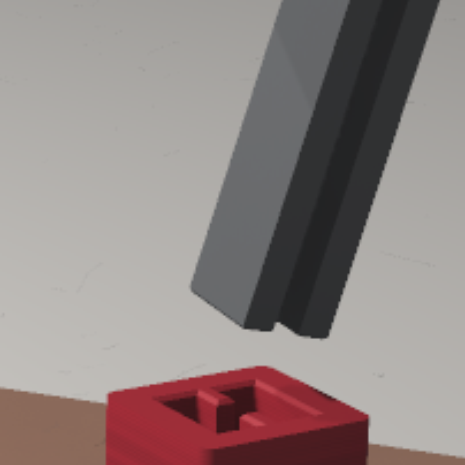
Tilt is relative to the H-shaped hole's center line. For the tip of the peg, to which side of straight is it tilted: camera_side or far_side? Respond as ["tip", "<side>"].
["tip", "camera_side"]
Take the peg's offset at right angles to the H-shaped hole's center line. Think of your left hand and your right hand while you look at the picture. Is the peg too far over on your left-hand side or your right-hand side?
It's too far over on the right-hand side.
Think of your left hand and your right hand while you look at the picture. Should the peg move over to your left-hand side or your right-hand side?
It should move over to the left-hand side.
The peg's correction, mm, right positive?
-2 mm
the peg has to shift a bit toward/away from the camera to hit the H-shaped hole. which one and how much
toward, 9 mm
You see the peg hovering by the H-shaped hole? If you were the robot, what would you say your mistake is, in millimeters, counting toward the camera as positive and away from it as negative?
-9 mm
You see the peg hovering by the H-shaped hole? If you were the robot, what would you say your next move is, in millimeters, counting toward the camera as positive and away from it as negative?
+9 mm
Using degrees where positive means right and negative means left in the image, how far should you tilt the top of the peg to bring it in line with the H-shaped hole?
-16°
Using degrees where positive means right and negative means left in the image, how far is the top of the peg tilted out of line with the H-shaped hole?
16°
